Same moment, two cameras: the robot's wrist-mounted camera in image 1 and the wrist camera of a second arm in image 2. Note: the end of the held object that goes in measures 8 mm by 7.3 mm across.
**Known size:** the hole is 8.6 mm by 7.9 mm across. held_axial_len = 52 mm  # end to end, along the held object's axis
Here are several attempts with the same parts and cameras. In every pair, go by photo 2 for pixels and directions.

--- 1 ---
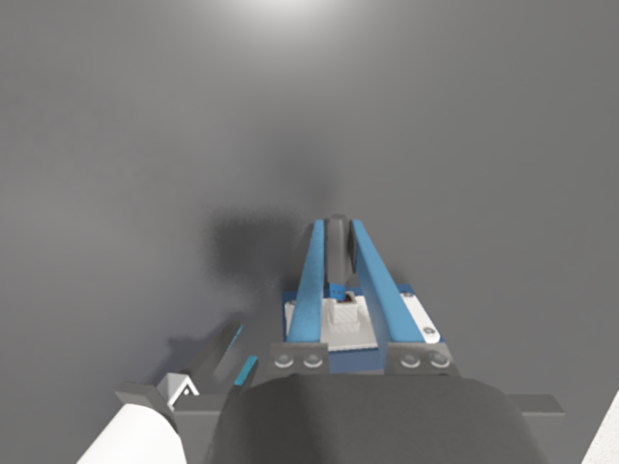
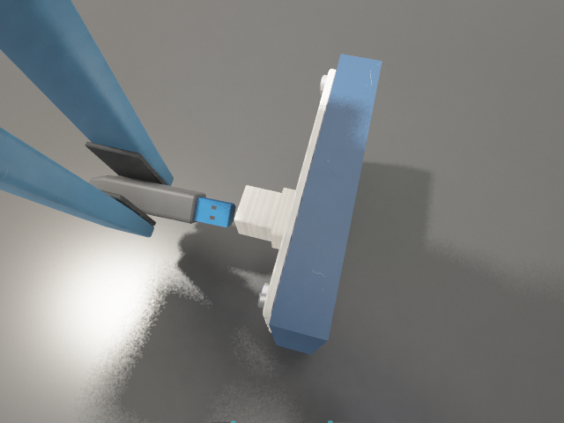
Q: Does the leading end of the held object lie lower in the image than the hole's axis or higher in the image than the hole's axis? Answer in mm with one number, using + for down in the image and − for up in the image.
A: 3
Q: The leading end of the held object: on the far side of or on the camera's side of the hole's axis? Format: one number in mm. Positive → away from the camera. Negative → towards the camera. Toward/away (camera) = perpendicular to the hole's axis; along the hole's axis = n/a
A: -3
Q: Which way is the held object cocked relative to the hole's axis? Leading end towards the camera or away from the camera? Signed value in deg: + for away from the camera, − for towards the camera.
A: 0

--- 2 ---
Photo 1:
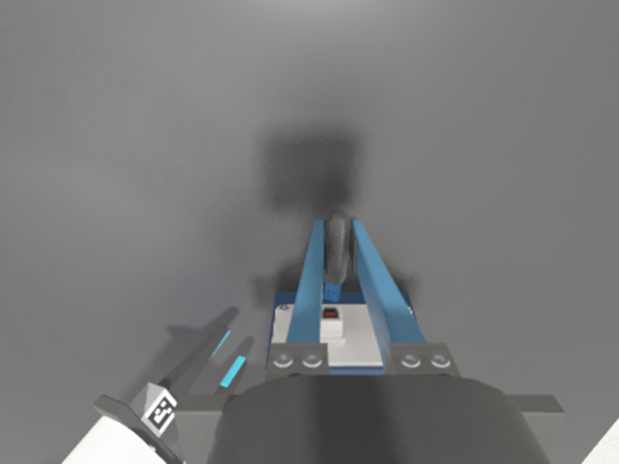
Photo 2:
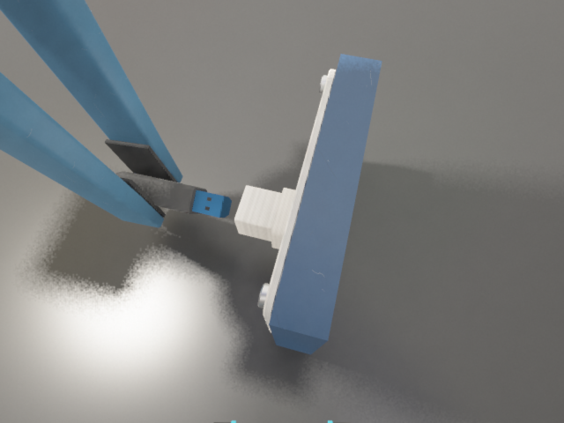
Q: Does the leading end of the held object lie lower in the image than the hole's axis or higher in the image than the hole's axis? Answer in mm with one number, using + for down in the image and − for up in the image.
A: 0
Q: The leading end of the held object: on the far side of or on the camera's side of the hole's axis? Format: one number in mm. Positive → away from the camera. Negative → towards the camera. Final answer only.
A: 5
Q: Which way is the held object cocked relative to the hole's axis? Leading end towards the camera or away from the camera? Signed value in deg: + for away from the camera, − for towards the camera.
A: -10

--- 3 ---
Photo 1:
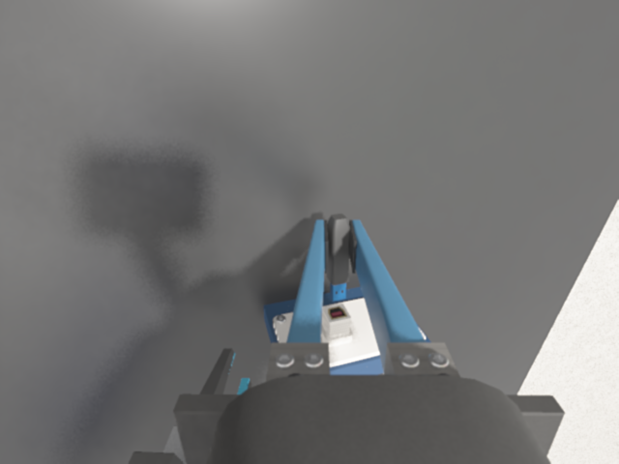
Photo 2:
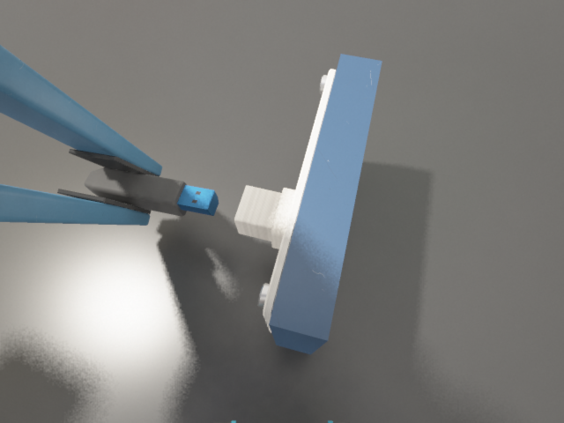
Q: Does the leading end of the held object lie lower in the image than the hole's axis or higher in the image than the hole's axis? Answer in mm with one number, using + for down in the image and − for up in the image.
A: 1
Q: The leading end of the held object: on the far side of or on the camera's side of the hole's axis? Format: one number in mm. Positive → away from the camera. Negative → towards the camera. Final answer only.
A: 2
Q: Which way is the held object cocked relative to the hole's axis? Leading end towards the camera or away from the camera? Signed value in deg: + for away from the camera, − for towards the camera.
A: -5

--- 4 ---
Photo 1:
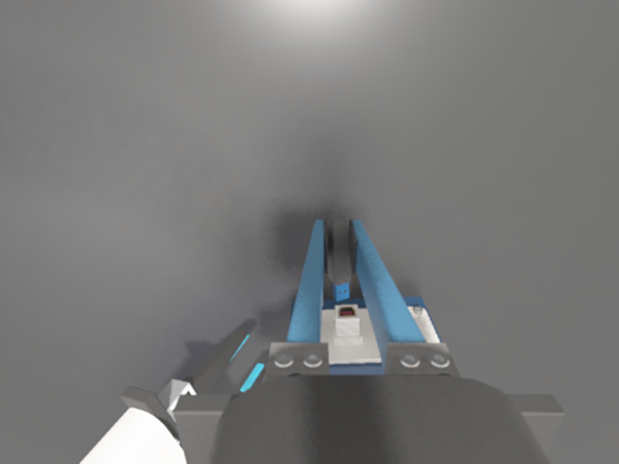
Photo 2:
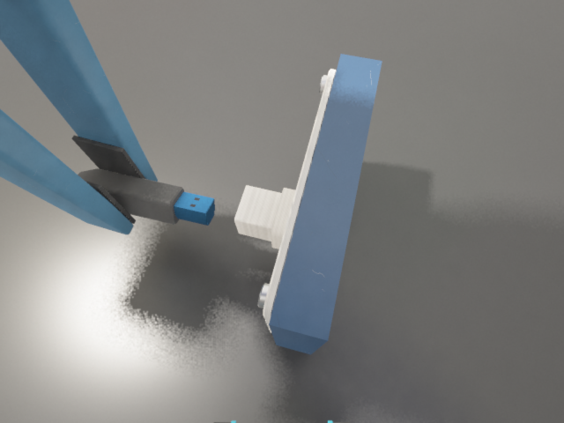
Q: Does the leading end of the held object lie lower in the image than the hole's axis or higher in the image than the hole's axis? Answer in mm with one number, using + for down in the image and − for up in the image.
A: 4
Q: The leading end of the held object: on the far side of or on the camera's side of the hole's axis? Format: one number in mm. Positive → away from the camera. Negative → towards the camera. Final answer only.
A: -1
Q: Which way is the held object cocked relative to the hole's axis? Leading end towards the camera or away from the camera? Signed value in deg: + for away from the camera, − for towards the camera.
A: 0

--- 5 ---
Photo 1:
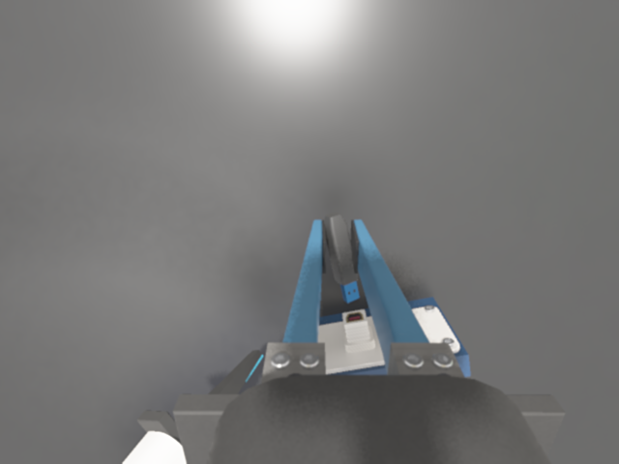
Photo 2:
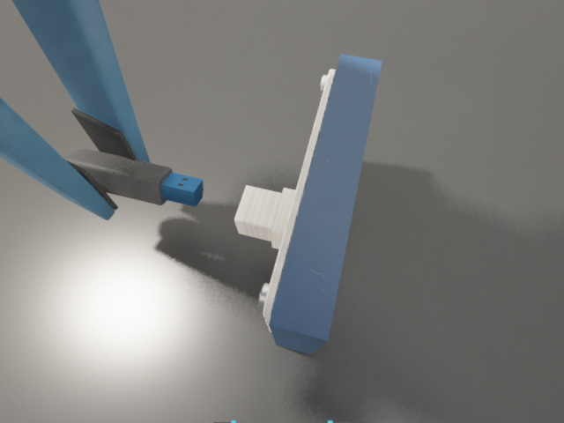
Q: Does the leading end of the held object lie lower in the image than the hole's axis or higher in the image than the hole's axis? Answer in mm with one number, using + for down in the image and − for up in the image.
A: -2
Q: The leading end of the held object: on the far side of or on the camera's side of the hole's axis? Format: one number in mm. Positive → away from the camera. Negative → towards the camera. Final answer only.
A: -4
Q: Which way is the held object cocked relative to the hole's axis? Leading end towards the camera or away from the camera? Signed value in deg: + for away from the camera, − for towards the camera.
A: 0

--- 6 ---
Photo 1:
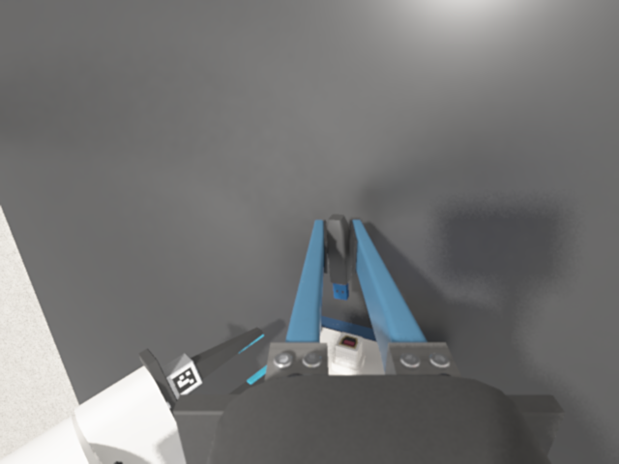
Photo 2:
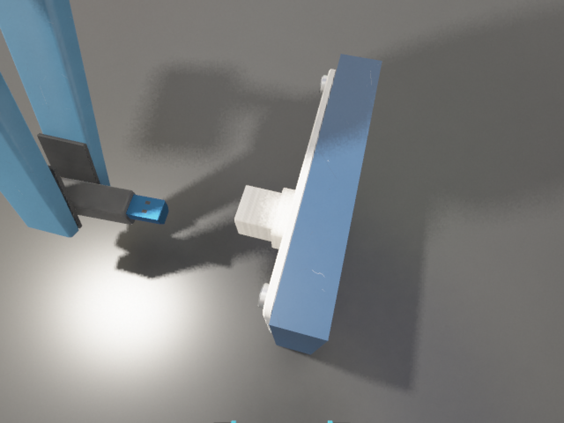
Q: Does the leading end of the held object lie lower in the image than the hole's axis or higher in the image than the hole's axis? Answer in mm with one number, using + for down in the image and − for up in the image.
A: 8
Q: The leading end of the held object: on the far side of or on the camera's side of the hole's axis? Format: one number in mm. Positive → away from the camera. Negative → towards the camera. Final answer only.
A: 2
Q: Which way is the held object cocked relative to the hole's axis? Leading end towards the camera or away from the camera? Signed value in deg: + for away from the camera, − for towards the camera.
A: 4
